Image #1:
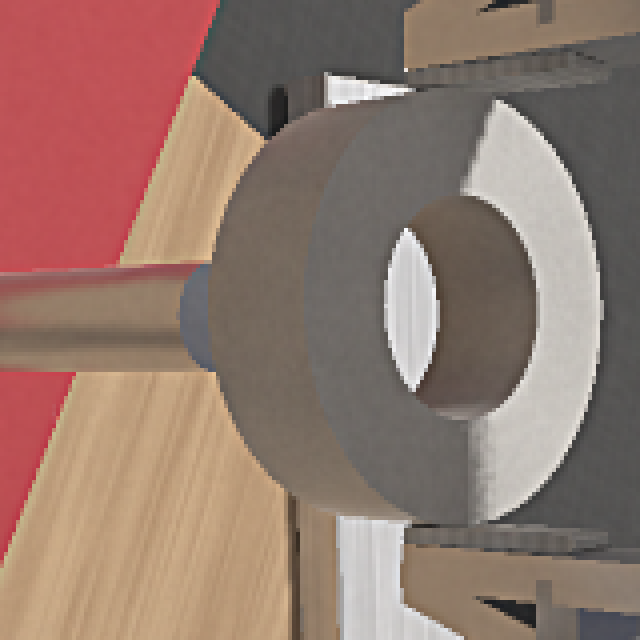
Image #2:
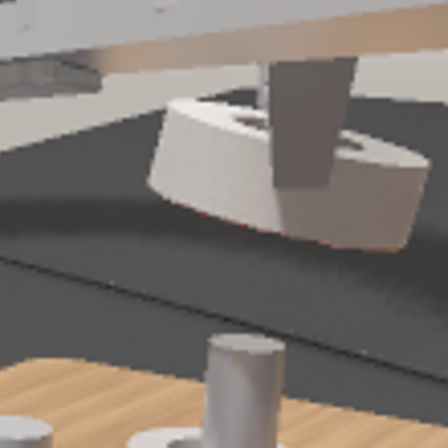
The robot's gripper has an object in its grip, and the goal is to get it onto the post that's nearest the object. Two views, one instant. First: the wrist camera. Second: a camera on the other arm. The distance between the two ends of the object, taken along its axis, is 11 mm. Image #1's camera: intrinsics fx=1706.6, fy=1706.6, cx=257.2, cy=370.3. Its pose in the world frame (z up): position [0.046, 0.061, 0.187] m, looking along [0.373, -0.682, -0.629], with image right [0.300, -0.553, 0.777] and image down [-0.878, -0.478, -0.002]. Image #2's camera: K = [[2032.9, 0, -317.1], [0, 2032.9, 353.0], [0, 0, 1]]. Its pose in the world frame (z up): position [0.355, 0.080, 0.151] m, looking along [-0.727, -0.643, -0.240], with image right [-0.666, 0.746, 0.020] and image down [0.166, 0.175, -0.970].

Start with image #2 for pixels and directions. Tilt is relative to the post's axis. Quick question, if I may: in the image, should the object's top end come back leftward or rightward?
It should come back 10° leftward.

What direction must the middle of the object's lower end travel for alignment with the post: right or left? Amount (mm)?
left, 2.0 mm
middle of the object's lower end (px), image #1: x=364, y=311
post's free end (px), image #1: x=215, y=316
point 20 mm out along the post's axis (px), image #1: x=401, y=311
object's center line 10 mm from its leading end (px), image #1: x=455, y=307
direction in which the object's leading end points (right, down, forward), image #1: [-0.66, 0.00, 0.76]
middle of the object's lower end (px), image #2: x=275, y=213
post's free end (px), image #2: x=247, y=342
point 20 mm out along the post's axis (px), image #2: x=260, y=195
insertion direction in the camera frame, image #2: [-0.02, 0.97, 0.24]
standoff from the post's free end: 17.8 mm
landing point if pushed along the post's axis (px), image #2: x=263, y=344
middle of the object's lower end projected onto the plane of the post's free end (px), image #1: x=201, y=316
